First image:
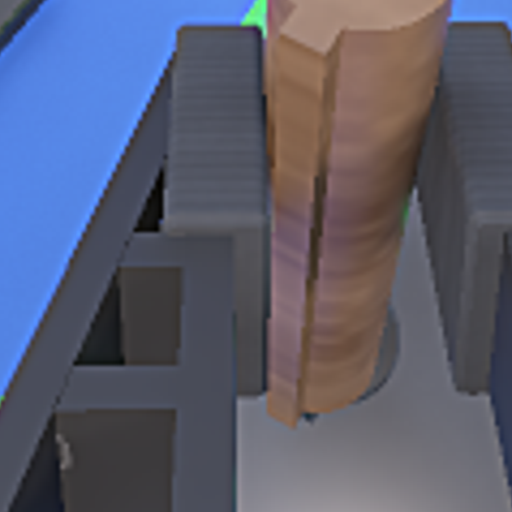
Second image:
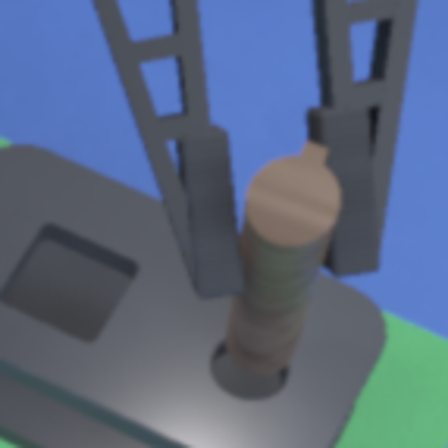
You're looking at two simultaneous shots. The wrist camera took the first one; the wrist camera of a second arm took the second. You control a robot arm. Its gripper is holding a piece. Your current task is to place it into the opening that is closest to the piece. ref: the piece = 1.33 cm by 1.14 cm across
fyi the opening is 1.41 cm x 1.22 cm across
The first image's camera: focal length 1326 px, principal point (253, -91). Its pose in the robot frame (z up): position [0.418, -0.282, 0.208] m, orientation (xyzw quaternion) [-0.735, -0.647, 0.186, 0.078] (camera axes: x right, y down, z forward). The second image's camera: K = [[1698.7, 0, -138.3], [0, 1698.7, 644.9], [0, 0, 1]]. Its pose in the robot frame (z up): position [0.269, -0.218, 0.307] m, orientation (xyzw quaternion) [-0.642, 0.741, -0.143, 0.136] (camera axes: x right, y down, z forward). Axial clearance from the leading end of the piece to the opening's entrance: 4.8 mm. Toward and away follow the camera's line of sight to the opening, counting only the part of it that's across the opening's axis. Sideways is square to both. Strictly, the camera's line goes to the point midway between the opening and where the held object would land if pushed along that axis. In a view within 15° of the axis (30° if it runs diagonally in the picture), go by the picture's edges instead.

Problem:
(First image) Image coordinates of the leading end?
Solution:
(317, 353)

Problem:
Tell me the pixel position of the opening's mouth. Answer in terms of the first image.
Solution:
(336, 336)

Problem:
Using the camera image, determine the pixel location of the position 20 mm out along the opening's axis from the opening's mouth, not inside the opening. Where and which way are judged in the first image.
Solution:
(309, 323)

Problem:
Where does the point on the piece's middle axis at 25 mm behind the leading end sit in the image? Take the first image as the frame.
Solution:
(330, 245)

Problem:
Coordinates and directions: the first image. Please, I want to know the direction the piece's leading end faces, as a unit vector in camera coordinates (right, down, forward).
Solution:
[0.00, 0.62, 0.78]

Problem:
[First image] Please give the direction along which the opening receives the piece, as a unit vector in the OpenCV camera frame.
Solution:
[0.17, 0.36, 0.92]

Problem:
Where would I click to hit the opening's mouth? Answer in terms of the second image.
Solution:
(249, 366)

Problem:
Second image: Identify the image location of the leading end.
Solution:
(261, 340)

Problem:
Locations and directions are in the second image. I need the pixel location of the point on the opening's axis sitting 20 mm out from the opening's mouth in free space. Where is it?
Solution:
(274, 296)

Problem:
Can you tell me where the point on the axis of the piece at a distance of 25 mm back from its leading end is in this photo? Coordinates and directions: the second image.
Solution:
(271, 296)

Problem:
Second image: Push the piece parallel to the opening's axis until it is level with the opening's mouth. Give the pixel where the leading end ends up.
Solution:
(255, 356)

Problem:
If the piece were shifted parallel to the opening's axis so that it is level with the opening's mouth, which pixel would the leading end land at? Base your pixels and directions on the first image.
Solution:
(323, 355)

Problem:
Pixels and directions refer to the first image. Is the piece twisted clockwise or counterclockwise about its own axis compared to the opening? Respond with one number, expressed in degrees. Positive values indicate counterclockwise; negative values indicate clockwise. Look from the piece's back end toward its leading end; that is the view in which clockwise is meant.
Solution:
4

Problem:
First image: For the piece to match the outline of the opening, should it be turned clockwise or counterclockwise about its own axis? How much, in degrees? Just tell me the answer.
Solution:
4 deg clockwise

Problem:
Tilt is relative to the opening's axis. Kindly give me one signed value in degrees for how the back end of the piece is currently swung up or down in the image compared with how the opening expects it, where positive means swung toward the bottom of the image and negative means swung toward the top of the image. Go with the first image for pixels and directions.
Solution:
-17°

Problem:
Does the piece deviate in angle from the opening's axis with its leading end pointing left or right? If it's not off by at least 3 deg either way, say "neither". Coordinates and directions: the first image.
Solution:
left

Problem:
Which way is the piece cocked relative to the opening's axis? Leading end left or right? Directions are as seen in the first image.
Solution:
left

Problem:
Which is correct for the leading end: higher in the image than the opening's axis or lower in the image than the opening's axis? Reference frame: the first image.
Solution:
lower

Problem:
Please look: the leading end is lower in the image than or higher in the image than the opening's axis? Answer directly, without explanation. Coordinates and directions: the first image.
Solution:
lower
